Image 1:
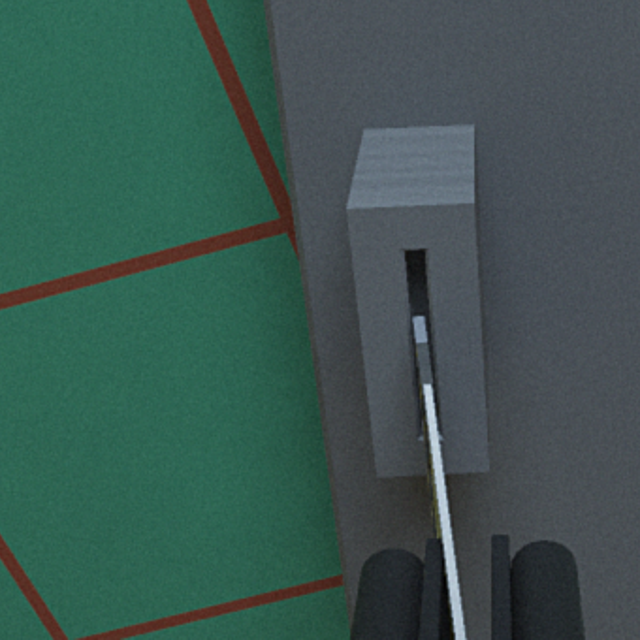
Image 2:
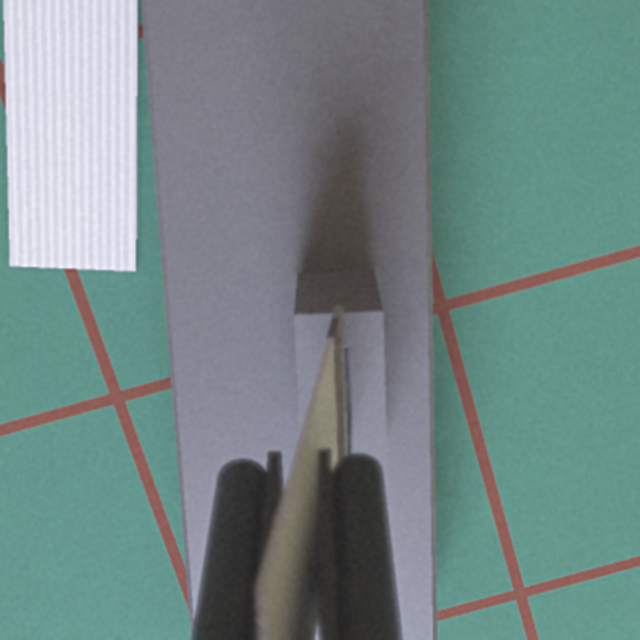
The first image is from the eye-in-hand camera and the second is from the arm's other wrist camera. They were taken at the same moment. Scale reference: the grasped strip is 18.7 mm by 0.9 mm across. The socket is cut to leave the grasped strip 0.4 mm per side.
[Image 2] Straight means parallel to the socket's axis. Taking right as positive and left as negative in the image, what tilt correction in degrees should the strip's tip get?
-6.7°
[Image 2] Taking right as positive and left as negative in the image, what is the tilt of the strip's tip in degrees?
6.7°
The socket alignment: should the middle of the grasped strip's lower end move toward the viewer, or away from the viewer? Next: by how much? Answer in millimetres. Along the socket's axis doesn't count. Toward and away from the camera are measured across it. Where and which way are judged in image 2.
5.8 mm away
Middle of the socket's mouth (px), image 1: (422, 348)
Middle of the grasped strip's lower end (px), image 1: (425, 404)
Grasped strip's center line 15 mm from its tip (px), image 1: (440, 519)
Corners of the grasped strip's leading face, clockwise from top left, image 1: (412, 317), (423, 315), (437, 484), (427, 485)
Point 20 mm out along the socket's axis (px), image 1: (410, 505)
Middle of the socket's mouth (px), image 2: (342, 423)
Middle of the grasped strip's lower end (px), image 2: (341, 379)
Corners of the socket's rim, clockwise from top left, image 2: (332, 348), (347, 347), (352, 496), (338, 497)
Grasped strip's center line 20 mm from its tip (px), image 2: (323, 466)
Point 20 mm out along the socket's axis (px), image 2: (348, 519)
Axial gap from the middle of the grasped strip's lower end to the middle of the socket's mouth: 0.2 mm
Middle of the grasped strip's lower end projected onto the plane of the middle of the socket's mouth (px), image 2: (341, 379)
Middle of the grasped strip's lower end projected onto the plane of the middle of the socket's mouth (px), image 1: (426, 402)
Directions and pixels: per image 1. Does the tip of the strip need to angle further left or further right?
Further right
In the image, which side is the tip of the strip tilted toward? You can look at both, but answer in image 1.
Left
